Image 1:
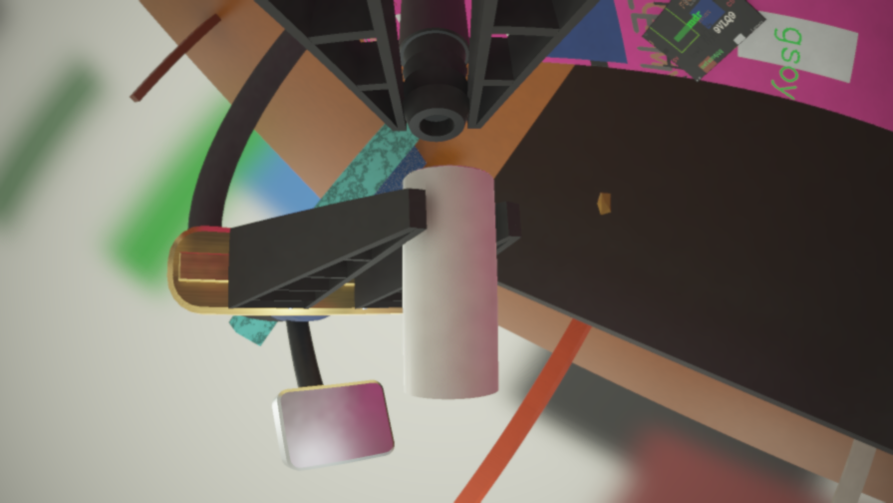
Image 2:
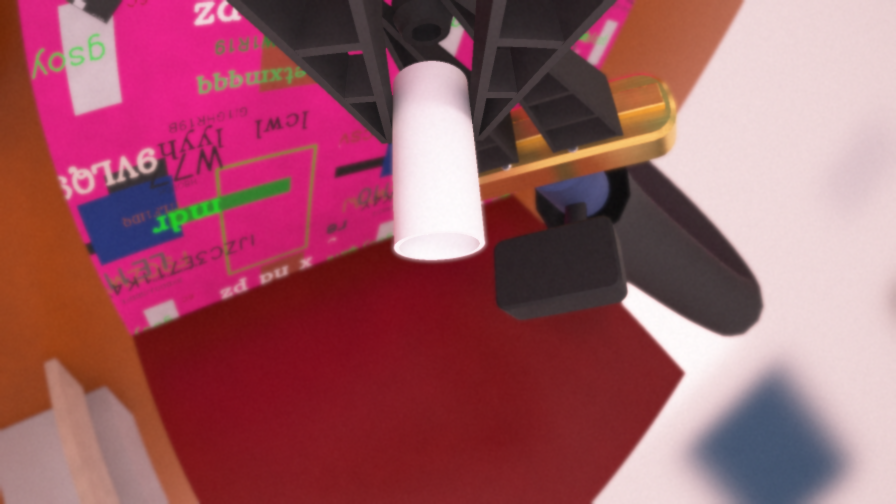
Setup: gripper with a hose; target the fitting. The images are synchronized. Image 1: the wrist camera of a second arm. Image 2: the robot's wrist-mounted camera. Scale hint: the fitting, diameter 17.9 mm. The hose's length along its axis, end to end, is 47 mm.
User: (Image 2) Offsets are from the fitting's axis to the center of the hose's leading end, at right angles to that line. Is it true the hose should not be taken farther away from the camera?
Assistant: Yes

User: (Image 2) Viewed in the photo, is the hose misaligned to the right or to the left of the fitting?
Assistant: Left

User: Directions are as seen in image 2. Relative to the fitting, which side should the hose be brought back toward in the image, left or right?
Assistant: Right

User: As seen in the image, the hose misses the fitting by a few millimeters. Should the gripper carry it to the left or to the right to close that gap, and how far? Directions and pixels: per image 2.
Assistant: To the right, 1.4 mm

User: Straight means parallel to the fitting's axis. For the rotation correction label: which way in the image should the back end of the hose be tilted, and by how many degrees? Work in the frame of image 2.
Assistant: Right, 4°

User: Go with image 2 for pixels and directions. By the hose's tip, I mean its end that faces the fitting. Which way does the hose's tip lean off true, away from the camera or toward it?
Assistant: Away
